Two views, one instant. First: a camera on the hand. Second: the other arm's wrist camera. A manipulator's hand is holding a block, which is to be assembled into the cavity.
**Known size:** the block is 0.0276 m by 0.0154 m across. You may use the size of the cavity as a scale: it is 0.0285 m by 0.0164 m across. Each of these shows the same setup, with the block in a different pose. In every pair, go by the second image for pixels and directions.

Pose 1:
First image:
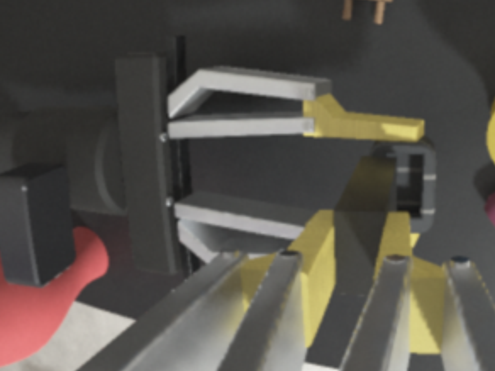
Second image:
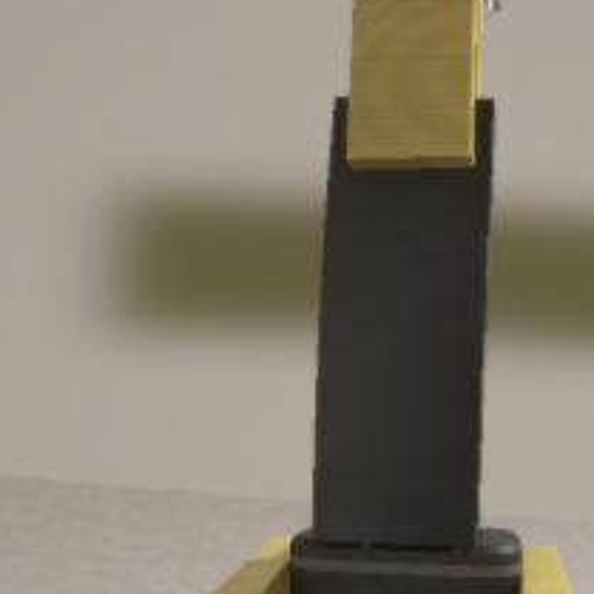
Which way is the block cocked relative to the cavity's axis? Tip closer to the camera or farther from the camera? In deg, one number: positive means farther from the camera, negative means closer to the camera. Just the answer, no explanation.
0
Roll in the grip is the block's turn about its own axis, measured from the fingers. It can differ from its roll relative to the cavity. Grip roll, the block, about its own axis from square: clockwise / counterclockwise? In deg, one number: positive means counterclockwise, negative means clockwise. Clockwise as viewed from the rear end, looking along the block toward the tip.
0
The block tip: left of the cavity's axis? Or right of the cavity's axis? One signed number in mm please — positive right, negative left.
-0.4
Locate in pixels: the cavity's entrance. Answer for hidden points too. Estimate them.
(401, 532)
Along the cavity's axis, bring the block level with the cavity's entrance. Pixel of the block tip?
(398, 539)

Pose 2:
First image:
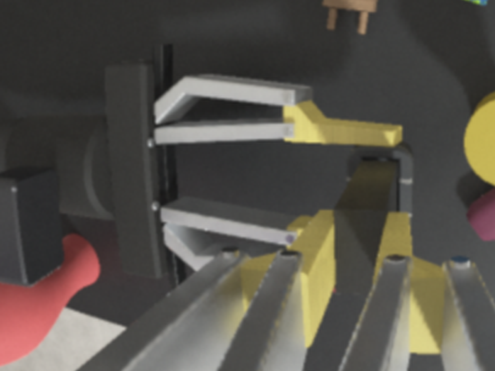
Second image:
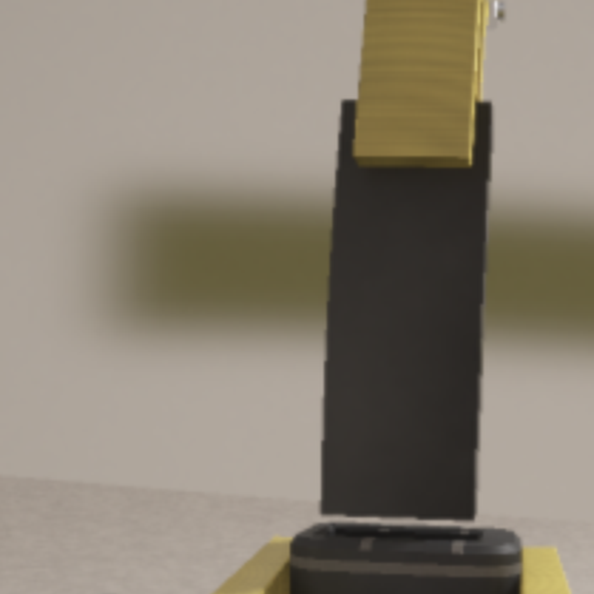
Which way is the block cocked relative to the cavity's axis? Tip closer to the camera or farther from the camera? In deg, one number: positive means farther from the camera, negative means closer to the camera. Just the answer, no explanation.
0
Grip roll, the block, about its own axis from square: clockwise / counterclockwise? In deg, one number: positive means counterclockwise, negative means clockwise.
0
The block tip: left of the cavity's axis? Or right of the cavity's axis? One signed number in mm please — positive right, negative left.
0.0
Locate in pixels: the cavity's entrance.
(401, 532)
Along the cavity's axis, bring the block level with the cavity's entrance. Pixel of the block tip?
(401, 532)

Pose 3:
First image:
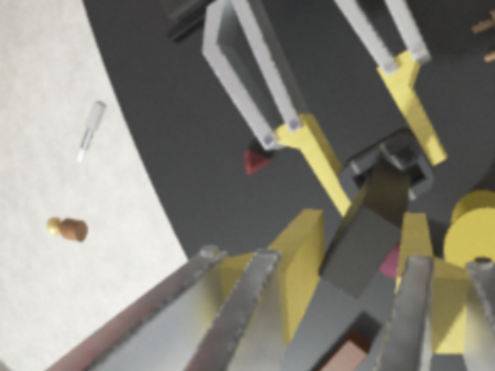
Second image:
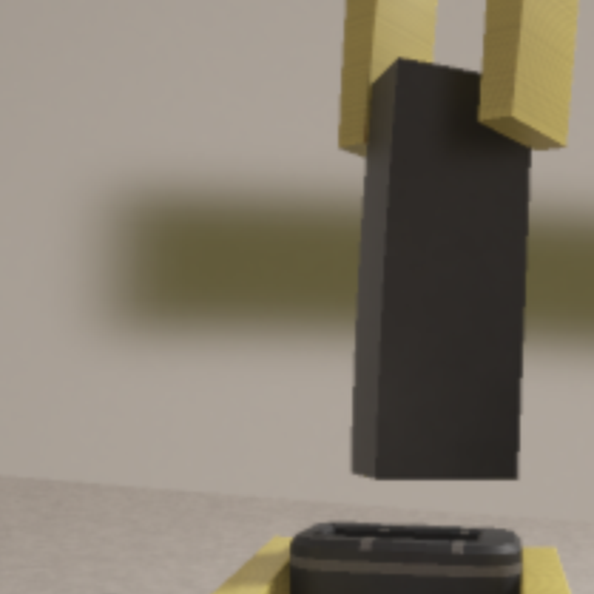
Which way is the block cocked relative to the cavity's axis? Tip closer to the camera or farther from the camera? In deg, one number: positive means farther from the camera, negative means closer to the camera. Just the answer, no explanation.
0
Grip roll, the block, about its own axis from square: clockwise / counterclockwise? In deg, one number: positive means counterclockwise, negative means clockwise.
-32
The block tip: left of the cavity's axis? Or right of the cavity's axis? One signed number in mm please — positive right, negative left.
5.7
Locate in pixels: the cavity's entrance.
(401, 532)
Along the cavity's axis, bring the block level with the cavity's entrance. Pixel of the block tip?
(431, 532)

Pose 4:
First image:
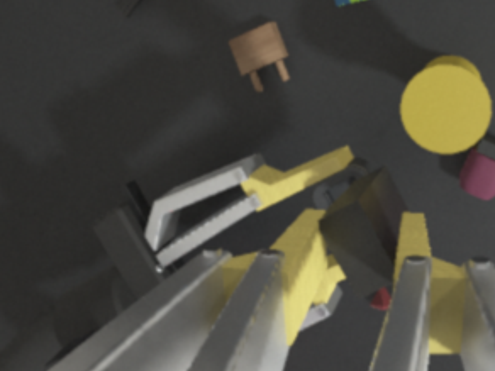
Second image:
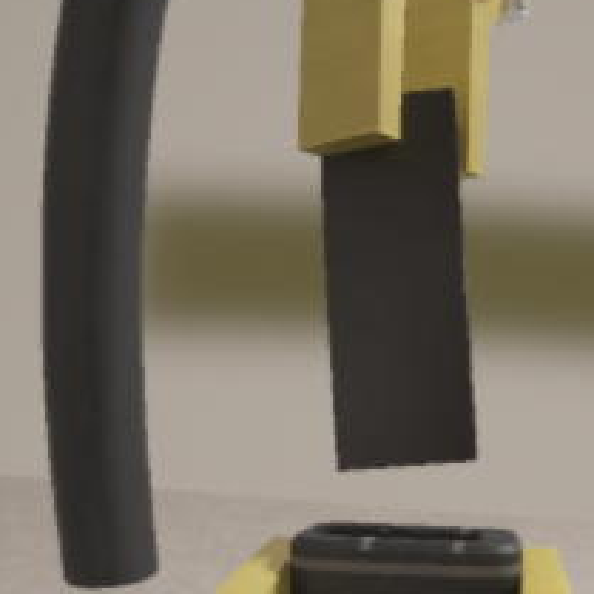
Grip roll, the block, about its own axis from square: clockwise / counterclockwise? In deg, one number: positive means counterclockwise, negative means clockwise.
29
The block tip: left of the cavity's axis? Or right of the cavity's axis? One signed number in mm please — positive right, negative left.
1.5
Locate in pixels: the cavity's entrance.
(401, 532)
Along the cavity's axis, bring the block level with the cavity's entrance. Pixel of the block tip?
(408, 521)
